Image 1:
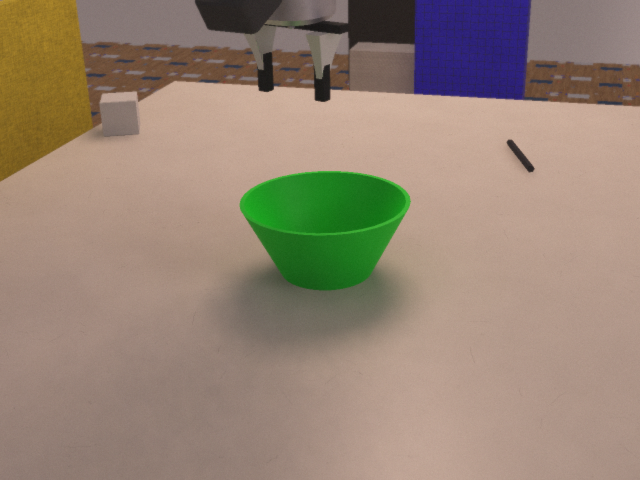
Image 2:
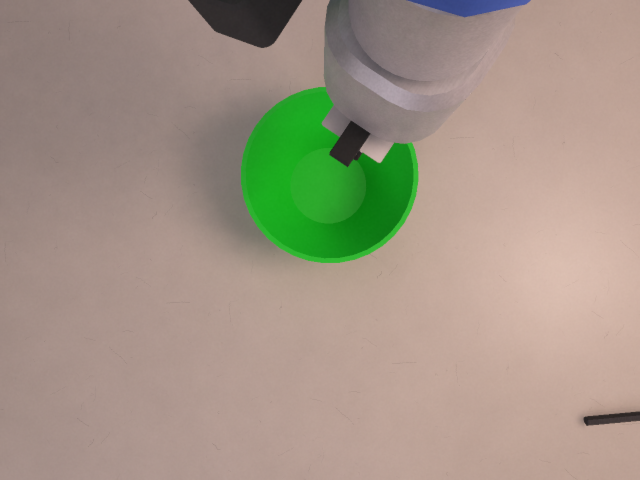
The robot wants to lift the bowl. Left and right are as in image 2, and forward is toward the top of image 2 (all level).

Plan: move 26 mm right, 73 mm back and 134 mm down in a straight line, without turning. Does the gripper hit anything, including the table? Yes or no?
Yes
